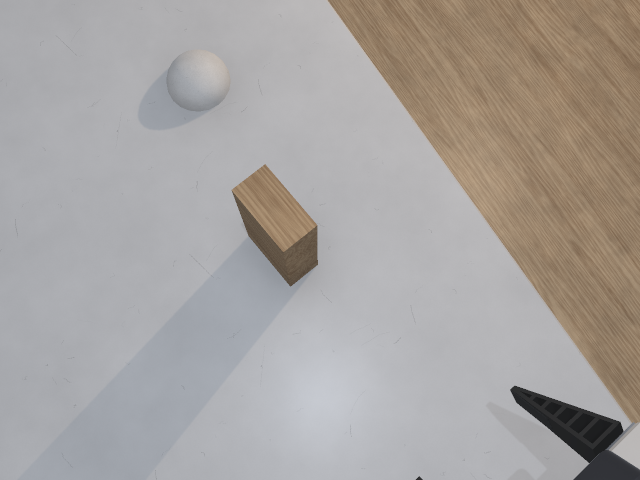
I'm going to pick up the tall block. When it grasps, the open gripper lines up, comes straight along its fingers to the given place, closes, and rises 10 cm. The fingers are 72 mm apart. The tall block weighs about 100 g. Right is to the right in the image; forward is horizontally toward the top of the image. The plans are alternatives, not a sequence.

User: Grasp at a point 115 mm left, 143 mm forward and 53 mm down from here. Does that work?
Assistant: Yes.

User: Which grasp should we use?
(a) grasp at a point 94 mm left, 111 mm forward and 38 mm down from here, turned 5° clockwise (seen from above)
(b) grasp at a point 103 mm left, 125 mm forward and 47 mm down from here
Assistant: (b)

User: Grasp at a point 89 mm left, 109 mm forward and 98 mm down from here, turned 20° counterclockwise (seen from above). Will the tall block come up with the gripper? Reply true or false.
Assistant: false

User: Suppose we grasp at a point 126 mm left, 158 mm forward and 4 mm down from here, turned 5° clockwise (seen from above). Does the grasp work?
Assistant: No

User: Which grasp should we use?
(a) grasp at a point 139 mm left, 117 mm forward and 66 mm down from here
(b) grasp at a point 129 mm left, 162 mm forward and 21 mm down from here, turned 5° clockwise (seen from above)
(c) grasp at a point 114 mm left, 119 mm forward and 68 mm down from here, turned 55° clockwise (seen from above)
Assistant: (b)
